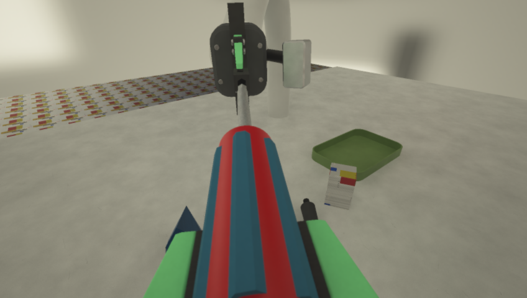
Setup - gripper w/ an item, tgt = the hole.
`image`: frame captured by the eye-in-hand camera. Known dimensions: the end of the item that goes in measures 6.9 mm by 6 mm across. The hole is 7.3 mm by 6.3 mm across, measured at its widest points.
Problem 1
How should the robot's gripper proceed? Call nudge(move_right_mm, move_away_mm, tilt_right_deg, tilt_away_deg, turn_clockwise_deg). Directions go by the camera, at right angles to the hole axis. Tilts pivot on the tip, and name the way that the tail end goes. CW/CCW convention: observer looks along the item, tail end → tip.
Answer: nudge(0.0, 0.0, 0, 0, 0)
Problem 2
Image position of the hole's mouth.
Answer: (241, 83)
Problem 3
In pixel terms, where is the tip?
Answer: (242, 88)
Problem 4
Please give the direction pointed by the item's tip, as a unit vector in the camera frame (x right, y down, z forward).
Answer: [-0.10, -0.51, 0.86]
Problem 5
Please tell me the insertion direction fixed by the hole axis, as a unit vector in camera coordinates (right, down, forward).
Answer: [-0.10, -0.51, 0.86]
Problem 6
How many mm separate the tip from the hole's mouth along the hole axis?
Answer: Hard to tell from this far: about 2 to 22 mm. A closer look would settle it.
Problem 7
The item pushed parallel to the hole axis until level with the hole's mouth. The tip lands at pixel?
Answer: (241, 83)
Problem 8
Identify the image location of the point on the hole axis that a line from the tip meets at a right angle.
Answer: (242, 88)
